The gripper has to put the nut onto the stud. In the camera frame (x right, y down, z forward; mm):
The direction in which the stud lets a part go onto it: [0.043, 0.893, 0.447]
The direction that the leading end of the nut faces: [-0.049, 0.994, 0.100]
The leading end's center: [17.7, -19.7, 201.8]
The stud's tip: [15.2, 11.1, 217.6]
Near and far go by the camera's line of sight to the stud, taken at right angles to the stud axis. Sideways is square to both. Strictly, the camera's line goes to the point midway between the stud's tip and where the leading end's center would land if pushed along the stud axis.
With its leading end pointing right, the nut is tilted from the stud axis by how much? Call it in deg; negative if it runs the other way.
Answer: -4
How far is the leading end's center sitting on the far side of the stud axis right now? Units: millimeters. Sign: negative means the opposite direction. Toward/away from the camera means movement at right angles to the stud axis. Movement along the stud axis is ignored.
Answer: -0.1
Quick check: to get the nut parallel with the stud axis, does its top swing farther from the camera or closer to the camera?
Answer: closer
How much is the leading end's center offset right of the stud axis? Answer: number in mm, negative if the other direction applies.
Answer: 4.0
